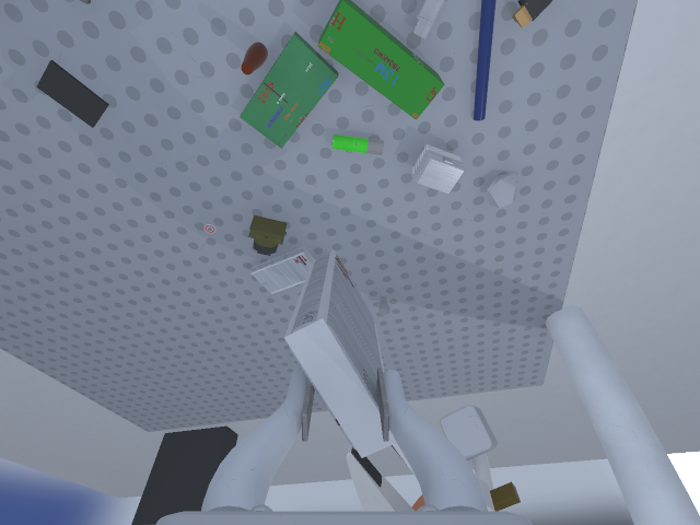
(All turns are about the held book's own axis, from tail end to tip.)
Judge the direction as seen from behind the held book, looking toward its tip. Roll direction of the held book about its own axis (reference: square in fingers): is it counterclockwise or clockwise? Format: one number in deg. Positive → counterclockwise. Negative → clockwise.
+29
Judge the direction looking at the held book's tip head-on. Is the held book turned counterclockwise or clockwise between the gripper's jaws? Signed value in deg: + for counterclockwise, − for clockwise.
-29
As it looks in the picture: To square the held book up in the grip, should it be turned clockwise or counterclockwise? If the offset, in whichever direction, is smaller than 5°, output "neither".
clockwise
